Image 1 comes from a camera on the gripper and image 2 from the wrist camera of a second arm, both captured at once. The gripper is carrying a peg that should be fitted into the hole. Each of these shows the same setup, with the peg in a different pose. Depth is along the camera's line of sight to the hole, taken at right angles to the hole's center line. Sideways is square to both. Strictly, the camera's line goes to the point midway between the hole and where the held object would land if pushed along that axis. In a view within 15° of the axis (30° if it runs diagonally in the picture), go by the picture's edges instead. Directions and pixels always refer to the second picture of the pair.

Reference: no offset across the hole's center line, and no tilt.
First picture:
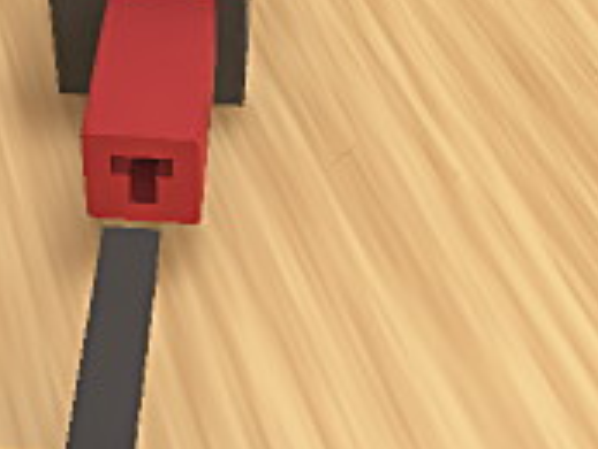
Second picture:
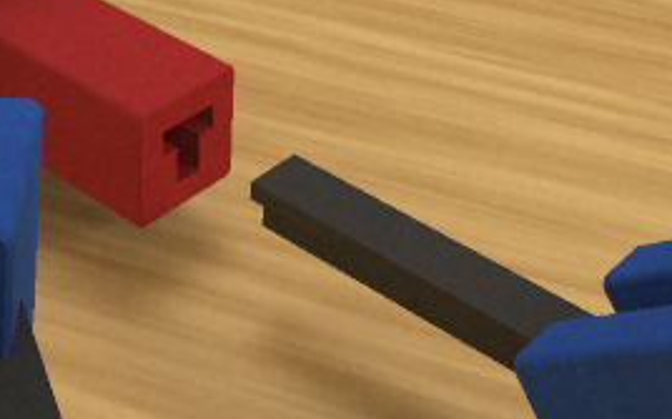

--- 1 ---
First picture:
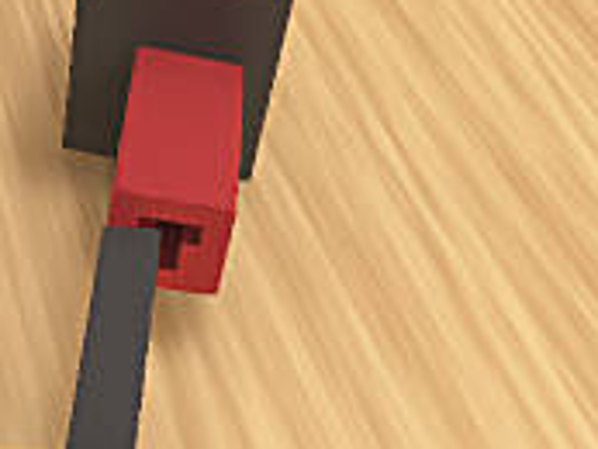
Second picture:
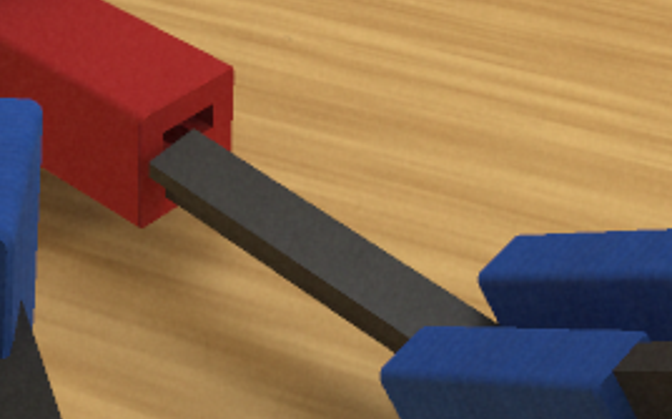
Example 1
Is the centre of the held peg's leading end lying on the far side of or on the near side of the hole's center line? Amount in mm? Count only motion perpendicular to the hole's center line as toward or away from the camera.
3.5 mm to the near side

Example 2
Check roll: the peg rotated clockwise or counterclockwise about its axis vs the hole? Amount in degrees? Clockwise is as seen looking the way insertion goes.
8° counterclockwise

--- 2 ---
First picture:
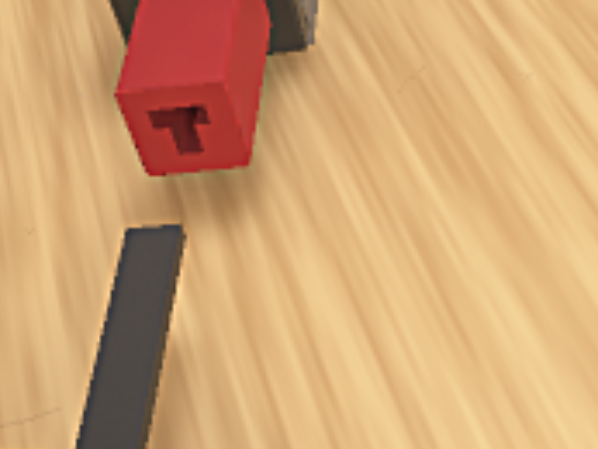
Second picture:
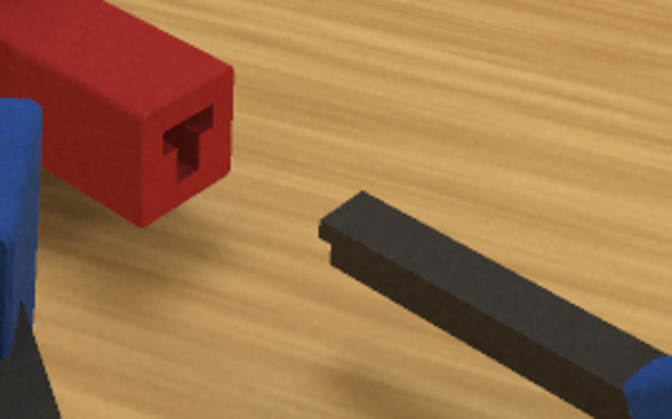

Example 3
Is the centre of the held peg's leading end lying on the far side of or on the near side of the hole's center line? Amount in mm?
0.2 mm to the far side

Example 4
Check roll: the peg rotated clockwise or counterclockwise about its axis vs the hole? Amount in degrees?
0°

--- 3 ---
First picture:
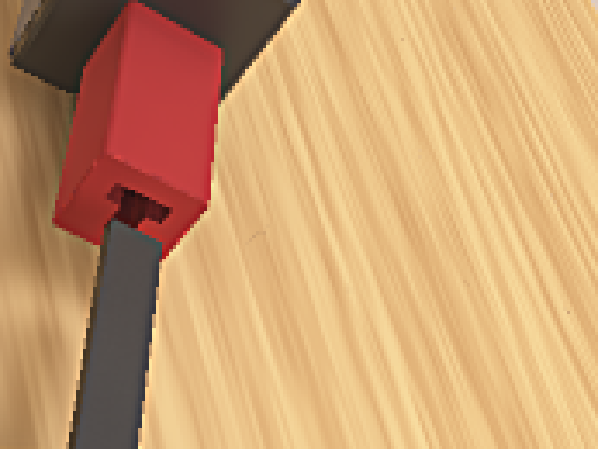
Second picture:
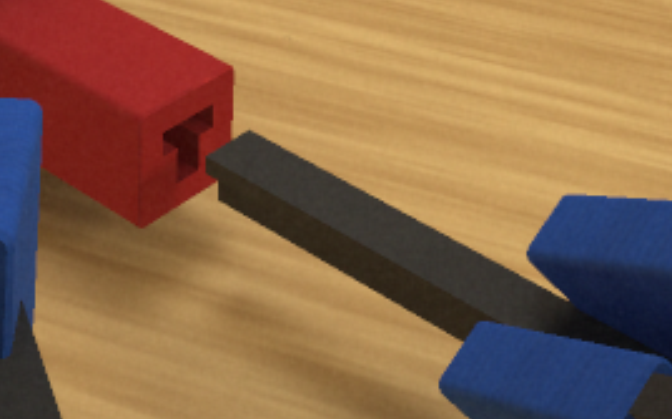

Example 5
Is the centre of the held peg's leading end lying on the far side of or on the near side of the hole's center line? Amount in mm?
0.2 mm to the near side

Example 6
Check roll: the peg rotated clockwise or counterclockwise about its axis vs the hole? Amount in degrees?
0°
